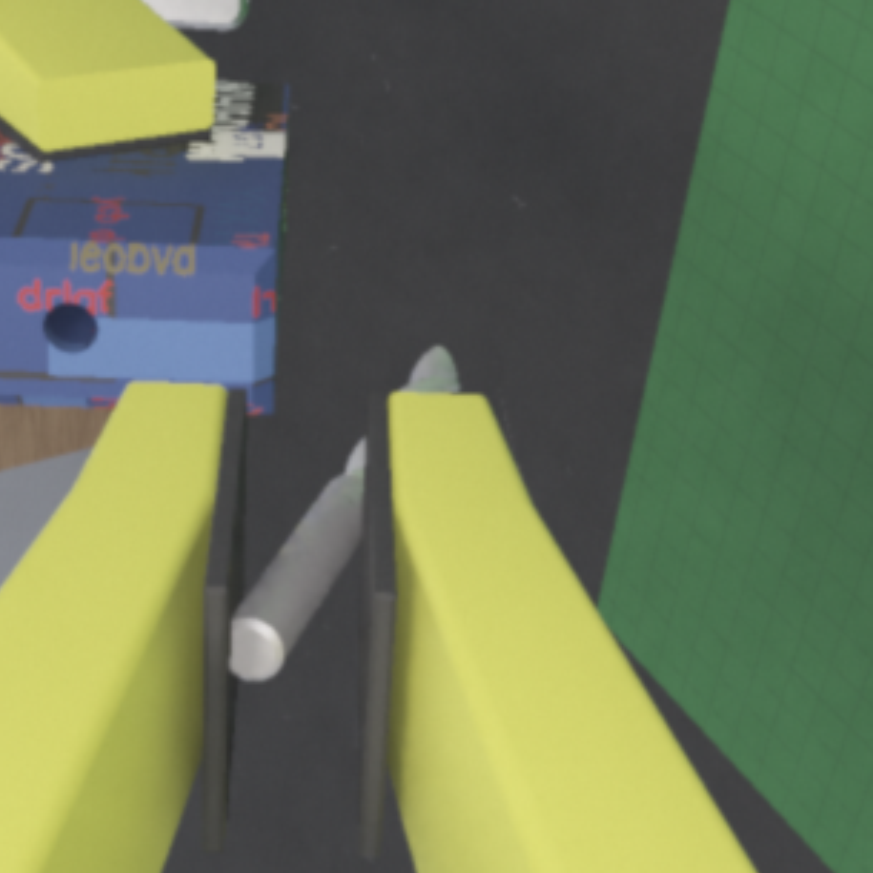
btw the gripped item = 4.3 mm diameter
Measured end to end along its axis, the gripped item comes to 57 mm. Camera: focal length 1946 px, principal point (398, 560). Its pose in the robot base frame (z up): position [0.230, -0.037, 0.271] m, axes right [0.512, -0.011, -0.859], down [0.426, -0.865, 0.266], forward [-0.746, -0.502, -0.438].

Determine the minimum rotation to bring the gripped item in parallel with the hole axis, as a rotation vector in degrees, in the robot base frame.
[3, 15, -6]
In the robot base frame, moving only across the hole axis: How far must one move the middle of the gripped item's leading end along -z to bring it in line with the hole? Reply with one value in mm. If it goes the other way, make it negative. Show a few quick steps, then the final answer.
Move right ≈ -33.2 mm, along [0.49, -0.14, -0.86]
Move farther from the camera ≈ 3.0 mm, along [-0.07, -0.99, 0.12]
z: -33.2 × -0.86 + 3.0 × 0.12 = 28.9 mm
So: -28.9
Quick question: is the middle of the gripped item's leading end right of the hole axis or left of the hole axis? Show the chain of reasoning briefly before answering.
Leading end at (444, 368), hole at (70, 328)
Gap along the axis ≈ 7.0 mm
Pushed straight in, it lands at (440, 336)
Its miss has a component of 369.0 px right
Scale that way ≈ 11.12 px/mm
Offset = 369.0 / 11.12 = 33.2 mm
So: right
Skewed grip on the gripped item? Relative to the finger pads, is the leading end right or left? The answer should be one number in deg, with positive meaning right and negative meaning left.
15
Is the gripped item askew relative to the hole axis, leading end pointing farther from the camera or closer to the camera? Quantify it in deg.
farther, 4°
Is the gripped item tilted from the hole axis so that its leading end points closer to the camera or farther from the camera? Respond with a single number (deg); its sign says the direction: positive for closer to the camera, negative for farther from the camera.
-4
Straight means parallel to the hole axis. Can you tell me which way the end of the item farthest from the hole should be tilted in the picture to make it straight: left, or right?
Right
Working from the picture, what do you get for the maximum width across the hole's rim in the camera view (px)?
56 px
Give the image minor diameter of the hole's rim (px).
50 px
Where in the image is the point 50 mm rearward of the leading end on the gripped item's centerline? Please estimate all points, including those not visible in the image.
(280, 604)
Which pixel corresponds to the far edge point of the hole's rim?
(69, 353)
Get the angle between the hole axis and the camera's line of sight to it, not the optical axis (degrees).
25°
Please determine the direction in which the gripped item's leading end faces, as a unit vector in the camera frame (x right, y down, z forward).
[0.23, -0.39, 0.89]
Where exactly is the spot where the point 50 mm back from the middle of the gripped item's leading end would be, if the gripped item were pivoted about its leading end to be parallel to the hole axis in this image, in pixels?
(478, 687)
